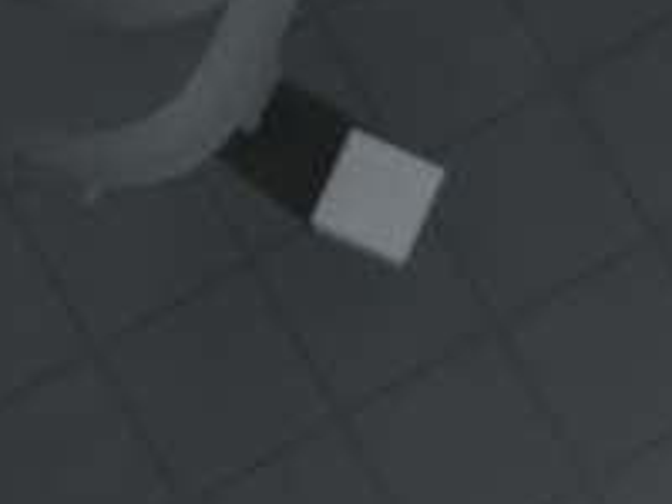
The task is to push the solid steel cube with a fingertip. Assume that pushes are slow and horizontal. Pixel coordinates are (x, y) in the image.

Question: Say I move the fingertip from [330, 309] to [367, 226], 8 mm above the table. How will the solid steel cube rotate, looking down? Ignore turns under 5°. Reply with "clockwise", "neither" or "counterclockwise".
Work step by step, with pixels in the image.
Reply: In the image, it goes mostly up.
The center of mass is at [377, 201].
The push's line passes through the center of mass.
Pushing up, through the center of mass, slides it with almost no turn.
Answer: neither
